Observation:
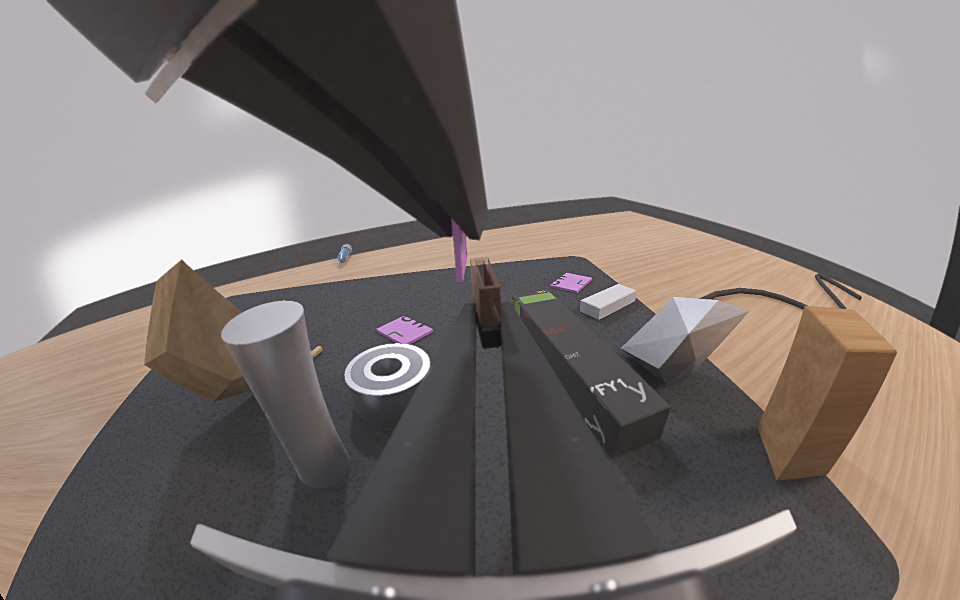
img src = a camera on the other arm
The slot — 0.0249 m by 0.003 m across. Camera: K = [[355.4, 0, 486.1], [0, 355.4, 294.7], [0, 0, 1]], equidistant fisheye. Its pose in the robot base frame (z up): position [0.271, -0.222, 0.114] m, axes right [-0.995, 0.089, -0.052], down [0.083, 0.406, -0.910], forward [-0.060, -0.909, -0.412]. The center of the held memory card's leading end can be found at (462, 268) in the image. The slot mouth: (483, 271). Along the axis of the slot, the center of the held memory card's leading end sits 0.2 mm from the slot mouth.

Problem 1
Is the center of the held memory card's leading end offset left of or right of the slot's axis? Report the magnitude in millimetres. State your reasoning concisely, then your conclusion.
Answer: Leading end at (462, 268), slot at (483, 271)
Gap along the axis ≈ 0.2 mm
Pushed straight in, it lands at (462, 269)
Its miss has a component of 21.1 px left
Scale that way ≈ 2.82 px/mm
Offset = 21.1 / 2.82 = 7.5 mm
=> Left, 7.5 mm
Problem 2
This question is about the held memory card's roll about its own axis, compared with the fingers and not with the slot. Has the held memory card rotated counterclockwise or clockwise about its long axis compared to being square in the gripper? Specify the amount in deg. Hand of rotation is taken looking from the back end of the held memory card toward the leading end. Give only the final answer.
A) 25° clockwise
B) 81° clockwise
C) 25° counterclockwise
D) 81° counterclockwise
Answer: C
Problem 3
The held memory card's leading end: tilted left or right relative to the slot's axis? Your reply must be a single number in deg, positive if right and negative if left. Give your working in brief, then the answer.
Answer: Leading end at (462, 268)
10 mm back along its center line: (460, 242)
If it were straight, that would be at (460, 242)
The difference has a component of 0.1 px left
At about 2.88 px/mm, that's 0.1 / 2.88 = 0.0 mm
Its back end leans asin(0.0 / 10) = 0° that way
=> 0
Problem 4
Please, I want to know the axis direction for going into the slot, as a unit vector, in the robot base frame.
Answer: [0.01, -0.03, -1.00]
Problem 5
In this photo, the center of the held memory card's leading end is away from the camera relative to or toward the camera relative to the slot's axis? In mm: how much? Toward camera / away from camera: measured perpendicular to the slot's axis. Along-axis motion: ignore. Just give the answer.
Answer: Away, 2.8 mm
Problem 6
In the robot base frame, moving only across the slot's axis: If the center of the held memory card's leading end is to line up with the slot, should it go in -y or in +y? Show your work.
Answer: Move right ≈ 7.5 mm, along [-1.00, 0.03, -0.01]
Move away from the camera ≈ -2.8 mm, along [-0.03, -1.00, 0.03]
y: 7.5 × 0.03 + -2.8 × -1.0 = 3.0 mm
=> +y
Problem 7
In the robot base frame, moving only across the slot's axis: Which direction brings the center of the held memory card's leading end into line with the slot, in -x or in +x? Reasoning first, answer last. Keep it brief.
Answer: Move right ≈ 7.5 mm, along [-1.00, 0.03, -0.01]
Move away from the camera ≈ -2.8 mm, along [-0.03, -1.00, 0.03]
x: 7.5 × -1.0 + -2.8 × -0.03 = -7.4 mm
=> -x
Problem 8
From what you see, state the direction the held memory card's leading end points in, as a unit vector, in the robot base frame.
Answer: [0.01, -0.03, -1.00]
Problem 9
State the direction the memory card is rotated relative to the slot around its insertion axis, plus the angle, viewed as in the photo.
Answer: clockwise, 9°
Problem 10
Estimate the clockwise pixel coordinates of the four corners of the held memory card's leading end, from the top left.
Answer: (462, 257), (467, 257), (462, 282), (456, 282)
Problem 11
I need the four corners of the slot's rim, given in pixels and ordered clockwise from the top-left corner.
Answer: (475, 259), (483, 258), (493, 285), (484, 285)
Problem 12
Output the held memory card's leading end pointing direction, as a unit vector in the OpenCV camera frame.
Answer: [0.04, 0.90, 0.44]
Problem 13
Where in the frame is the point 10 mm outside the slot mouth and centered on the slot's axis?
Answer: (482, 243)
